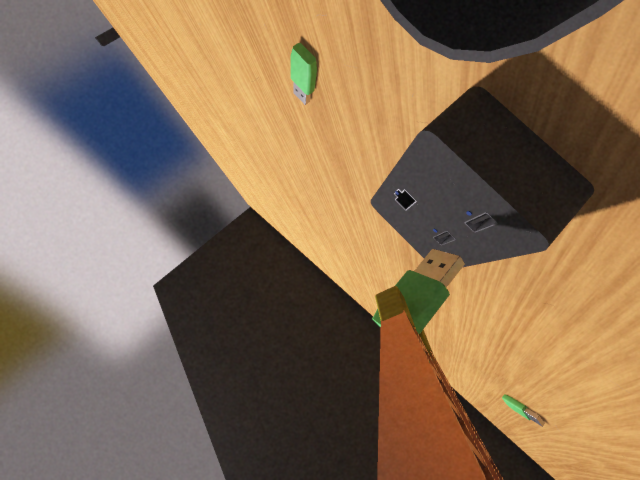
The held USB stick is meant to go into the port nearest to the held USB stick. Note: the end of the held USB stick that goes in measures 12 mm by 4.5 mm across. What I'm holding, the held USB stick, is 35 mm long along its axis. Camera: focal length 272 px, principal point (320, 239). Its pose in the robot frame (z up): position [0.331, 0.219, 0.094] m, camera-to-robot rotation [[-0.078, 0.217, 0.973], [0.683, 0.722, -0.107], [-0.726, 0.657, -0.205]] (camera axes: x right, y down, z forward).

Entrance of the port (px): (479, 222)
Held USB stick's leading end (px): (448, 255)
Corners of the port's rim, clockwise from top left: (465, 222), (486, 213), (496, 223), (474, 231)
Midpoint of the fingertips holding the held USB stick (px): (398, 309)
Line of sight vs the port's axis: 55°
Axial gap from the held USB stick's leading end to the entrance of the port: 17.6 mm
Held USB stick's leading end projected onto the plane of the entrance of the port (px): (478, 223)
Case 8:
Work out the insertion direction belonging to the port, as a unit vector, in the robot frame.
[0.00, 0.00, -1.00]
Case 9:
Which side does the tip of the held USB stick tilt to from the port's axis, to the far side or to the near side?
Near side
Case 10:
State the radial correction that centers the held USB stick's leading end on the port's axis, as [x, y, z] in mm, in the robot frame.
[-1.2, 0.0, 0.0]
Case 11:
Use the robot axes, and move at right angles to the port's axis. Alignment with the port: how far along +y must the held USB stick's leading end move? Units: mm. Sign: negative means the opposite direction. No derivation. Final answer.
0.0
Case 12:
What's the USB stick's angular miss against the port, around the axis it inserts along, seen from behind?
31 degrees clockwise
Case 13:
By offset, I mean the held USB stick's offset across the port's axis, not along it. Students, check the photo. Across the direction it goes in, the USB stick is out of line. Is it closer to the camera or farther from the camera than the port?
Farther
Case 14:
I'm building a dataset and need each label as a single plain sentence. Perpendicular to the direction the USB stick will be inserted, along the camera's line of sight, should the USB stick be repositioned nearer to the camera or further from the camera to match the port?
It should be repositioned nearer to the camera.
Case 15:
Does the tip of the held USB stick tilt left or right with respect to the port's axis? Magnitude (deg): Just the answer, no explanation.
Left, 4°
